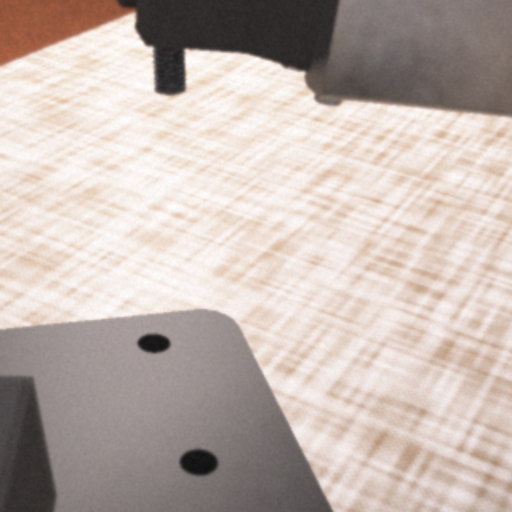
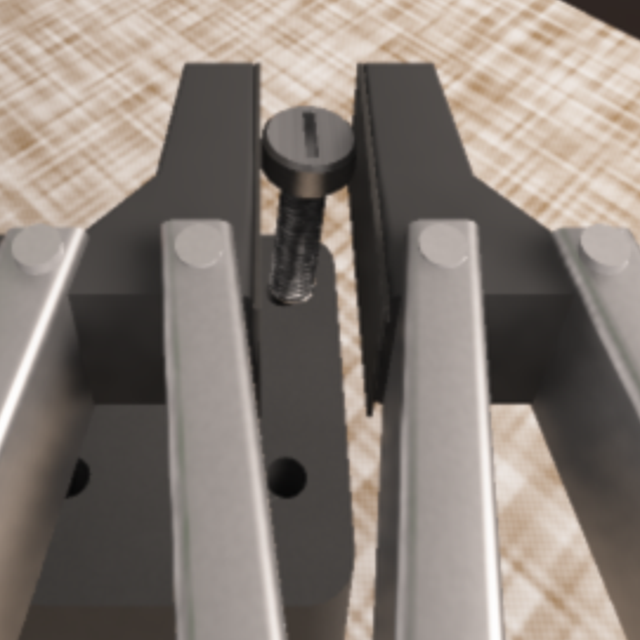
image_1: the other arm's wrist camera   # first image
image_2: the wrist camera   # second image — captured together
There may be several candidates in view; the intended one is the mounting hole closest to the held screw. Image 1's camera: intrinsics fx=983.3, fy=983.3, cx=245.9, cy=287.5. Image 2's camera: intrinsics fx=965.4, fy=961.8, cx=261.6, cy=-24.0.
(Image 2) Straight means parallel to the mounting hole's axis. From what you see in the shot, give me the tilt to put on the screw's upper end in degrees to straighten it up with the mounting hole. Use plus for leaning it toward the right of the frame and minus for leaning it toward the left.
-3.5°
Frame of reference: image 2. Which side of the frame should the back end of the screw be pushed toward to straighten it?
Left
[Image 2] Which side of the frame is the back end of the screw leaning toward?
Right
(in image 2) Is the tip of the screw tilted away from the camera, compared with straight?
No
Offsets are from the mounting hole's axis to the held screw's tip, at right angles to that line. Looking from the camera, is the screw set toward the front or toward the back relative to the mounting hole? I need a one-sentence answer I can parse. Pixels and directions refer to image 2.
It is set toward the front.
